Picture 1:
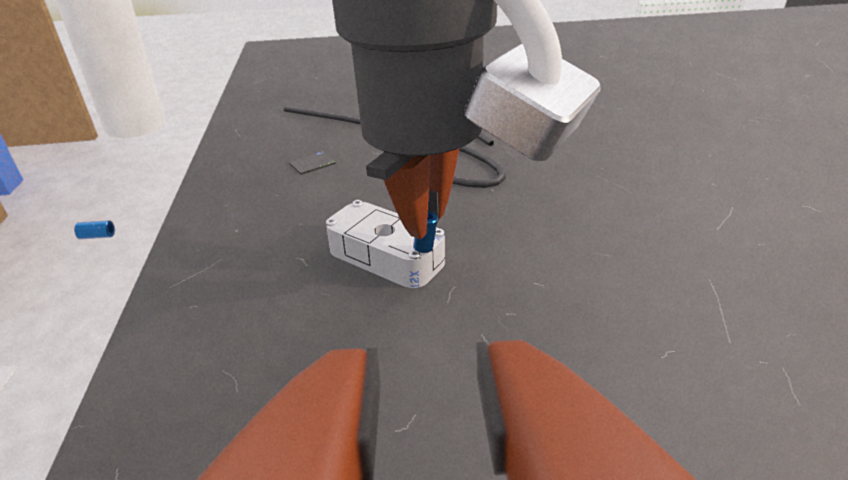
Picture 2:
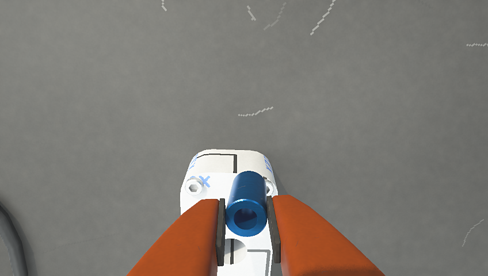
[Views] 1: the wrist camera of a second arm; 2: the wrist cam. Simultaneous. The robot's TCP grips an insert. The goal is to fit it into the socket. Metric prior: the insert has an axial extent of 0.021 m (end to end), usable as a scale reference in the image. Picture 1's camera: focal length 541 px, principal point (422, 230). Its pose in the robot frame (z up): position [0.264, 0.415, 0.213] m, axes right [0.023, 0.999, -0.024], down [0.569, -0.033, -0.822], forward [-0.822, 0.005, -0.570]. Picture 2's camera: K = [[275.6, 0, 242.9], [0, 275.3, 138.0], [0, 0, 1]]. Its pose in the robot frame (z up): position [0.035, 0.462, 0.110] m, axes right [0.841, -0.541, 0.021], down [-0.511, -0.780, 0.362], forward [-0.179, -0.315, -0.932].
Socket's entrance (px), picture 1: (384, 230)
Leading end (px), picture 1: (423, 247)
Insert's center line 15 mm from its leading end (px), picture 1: (426, 225)
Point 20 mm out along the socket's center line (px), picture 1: (382, 202)
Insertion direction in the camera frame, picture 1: [0.02, 0.82, 0.57]
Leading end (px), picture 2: (249, 186)
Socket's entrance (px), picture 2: (230, 251)
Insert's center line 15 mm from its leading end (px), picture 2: (246, 208)
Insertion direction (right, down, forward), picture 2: [-0.02, -0.36, 0.93]
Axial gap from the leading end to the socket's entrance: 4 mm
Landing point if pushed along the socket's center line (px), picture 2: (248, 181)
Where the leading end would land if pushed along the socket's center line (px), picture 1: (423, 252)

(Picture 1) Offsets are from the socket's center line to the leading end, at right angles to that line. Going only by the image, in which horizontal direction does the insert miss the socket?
Rightward

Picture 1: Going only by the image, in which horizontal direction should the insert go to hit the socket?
Leftward

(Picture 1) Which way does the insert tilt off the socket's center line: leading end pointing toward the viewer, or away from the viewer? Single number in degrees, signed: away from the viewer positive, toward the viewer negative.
-1

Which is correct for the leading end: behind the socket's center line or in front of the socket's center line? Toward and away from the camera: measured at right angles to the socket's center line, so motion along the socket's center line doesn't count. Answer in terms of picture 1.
In front

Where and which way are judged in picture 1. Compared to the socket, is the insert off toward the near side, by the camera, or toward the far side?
Toward the near side, 25 mm.

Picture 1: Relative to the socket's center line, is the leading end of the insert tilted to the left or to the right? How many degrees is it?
8° left

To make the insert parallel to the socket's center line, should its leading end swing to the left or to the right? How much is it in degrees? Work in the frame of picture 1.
8° right

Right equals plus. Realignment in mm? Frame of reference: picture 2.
-7 mm

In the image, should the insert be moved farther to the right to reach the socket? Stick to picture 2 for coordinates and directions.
No

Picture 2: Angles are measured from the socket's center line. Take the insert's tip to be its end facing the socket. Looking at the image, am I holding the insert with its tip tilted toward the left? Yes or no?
No

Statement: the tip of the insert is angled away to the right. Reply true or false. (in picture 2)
true
